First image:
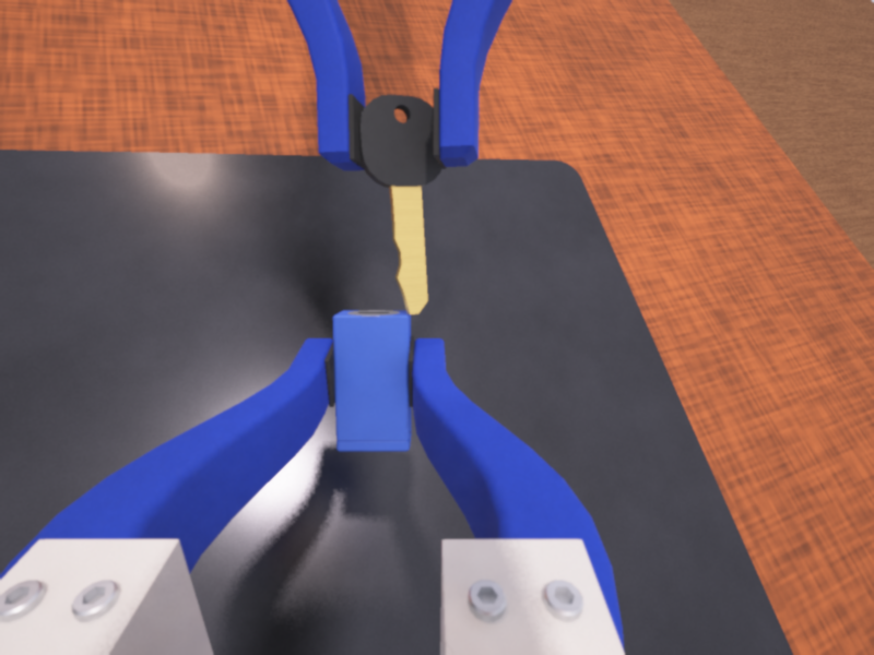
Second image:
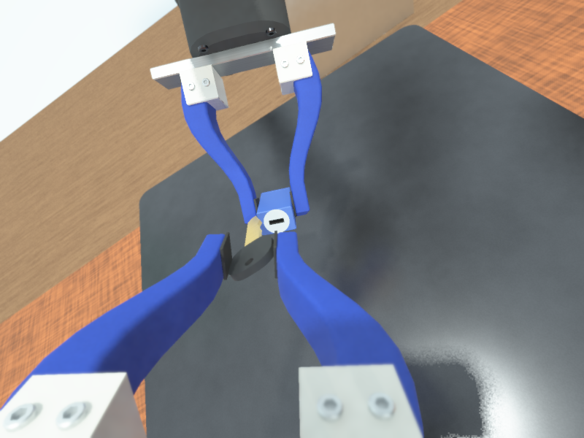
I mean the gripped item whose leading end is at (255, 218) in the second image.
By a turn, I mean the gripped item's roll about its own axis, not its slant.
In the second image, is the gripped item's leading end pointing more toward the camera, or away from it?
Away

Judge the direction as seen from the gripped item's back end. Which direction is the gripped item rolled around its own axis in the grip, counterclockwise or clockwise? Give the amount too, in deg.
Counterclockwise, 32°

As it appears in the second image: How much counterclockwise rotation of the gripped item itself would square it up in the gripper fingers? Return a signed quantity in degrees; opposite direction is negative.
-32
